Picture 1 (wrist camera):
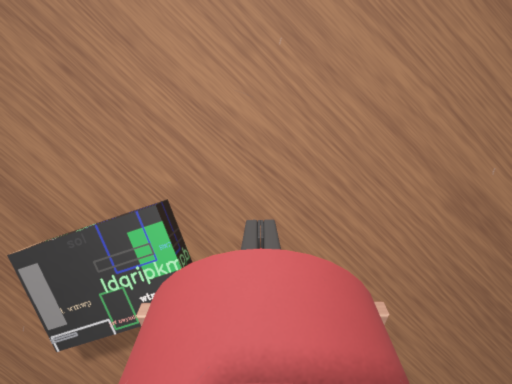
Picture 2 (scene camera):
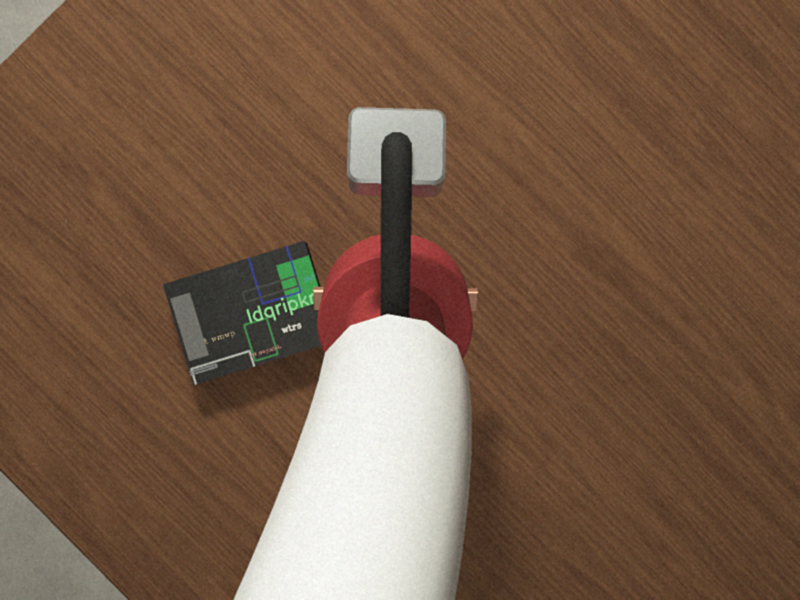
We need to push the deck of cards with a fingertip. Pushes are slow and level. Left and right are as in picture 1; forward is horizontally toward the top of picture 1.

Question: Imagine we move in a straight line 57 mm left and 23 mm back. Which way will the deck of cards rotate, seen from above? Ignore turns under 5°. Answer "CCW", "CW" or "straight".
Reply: straight

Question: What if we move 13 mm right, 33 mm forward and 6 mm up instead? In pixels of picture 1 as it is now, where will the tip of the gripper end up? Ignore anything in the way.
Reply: (285, 171)

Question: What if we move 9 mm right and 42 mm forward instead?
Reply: (277, 154)
